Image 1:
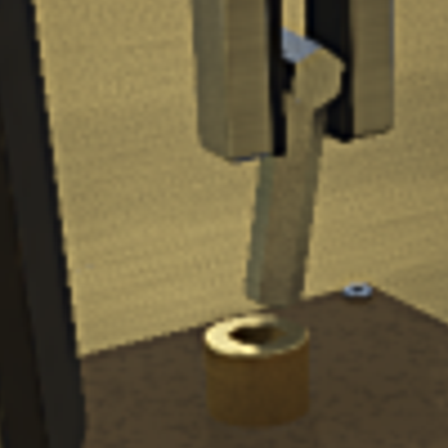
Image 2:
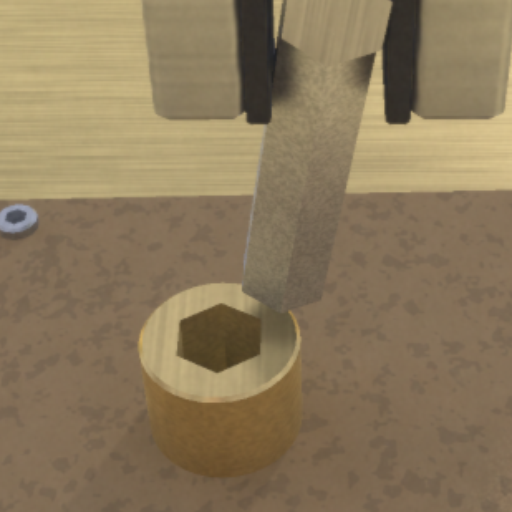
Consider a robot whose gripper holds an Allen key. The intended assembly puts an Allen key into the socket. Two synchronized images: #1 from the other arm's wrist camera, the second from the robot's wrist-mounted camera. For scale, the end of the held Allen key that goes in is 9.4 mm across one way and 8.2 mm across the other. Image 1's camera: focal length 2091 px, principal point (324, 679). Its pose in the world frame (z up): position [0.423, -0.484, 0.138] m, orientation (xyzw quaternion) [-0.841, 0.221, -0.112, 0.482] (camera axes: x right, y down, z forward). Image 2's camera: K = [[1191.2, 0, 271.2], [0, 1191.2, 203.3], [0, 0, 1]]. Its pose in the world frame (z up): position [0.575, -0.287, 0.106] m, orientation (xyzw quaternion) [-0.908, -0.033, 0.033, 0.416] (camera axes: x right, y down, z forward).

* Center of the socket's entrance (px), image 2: (219, 337)
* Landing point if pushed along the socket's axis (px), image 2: (282, 300)
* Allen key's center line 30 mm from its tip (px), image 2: (324, 50)
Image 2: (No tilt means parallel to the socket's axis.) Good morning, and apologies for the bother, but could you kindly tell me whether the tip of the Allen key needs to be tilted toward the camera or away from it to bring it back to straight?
Toward
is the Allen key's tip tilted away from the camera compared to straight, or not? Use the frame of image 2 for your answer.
yes
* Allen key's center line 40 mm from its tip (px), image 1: (304, 46)
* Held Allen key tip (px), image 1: (272, 300)
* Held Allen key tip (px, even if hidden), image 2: (281, 282)
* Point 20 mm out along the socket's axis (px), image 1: (250, 210)
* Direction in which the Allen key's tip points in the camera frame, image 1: [-0.13, 0.87, 0.48]
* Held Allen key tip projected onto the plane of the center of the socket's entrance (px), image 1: (273, 316)
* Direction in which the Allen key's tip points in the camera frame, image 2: [-0.12, 0.71, 0.69]
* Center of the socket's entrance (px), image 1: (255, 334)
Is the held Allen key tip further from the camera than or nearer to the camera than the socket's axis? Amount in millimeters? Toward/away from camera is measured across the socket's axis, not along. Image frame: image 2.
Further, 4.6 mm
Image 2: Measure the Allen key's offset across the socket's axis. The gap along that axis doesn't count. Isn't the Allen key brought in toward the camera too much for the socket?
No
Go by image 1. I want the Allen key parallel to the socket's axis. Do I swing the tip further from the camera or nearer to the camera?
Further
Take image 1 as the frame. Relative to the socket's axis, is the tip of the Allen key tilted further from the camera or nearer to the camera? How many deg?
Nearer, 2 deg
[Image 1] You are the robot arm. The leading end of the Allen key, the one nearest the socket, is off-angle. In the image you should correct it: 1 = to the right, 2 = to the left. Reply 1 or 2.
1
